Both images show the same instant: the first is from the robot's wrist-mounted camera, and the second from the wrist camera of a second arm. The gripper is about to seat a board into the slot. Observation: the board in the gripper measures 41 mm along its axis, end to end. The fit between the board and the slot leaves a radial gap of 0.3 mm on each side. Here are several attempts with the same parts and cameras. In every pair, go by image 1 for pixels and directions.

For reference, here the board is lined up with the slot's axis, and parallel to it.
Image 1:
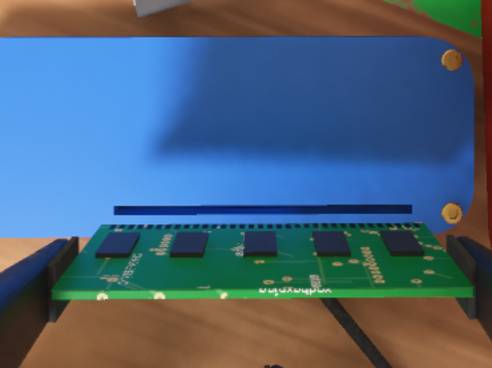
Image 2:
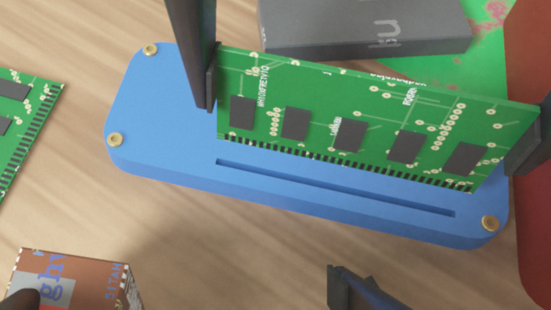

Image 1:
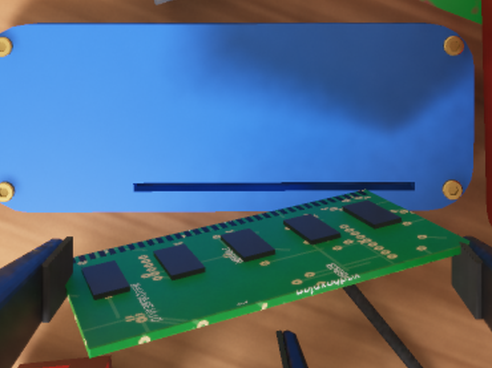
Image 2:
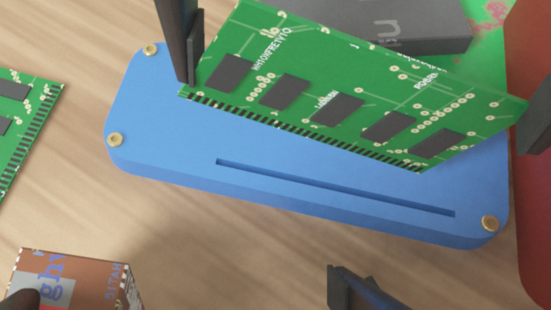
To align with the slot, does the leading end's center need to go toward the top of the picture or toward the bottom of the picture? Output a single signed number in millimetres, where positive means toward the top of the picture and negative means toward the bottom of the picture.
1.3
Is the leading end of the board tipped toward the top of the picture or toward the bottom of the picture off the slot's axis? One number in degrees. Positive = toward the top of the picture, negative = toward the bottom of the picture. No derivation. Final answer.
0
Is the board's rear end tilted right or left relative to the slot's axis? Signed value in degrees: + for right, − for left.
21
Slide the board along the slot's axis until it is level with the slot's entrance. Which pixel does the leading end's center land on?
[228, 191]
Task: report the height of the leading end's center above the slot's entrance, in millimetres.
28.2

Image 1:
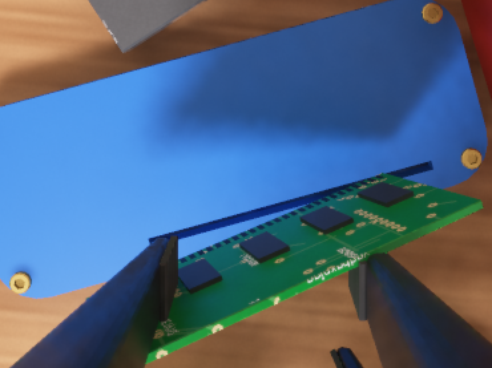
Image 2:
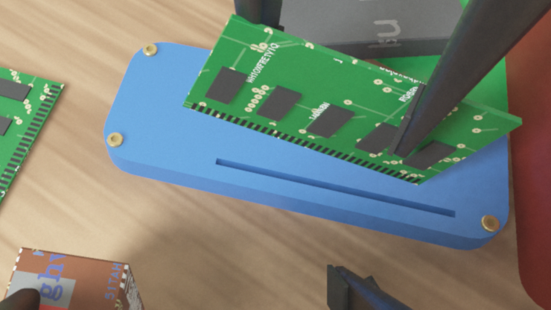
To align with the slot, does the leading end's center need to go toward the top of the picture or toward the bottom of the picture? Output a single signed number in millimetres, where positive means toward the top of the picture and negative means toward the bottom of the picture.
2.0
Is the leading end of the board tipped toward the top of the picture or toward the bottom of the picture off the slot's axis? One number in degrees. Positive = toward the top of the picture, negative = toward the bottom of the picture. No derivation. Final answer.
-4
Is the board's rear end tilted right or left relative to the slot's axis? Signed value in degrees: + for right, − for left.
17
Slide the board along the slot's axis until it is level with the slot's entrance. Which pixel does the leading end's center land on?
[246, 212]
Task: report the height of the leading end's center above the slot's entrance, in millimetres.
19.3

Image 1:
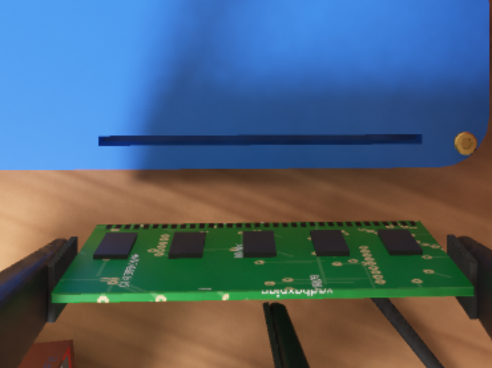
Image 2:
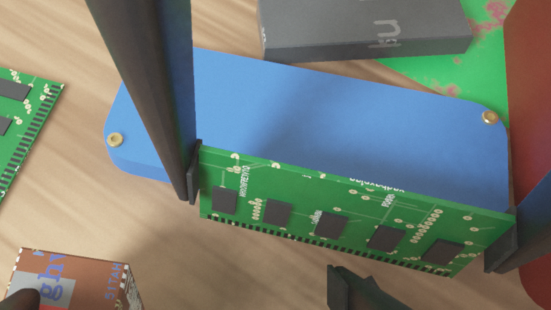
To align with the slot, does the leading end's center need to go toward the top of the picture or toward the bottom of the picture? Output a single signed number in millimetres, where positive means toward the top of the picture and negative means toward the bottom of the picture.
18.8
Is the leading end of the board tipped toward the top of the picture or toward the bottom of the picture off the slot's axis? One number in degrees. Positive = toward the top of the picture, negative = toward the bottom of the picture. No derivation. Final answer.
0
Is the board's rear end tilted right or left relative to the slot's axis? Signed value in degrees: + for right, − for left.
1
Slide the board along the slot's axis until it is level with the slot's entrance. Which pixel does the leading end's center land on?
[259, 224]
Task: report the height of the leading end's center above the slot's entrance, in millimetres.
0.9

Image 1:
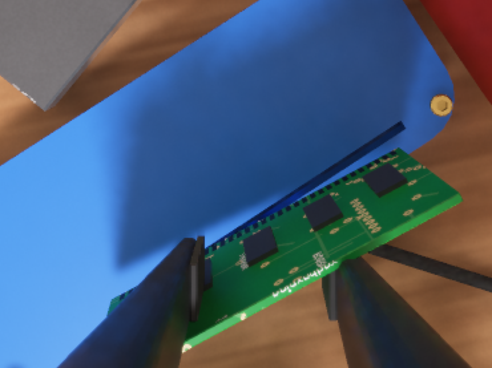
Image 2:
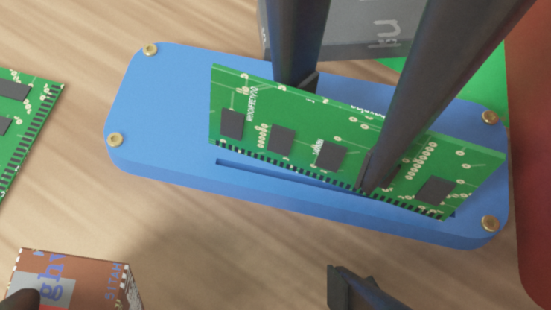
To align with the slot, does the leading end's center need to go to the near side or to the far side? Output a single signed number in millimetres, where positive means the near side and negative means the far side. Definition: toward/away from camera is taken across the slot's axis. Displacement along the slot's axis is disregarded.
1.6
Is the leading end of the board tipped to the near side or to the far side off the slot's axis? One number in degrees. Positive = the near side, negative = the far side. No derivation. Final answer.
1
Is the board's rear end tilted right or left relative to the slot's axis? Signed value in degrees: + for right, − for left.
3
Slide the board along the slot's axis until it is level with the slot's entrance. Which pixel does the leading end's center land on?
[258, 220]
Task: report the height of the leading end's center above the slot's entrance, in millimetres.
3.9
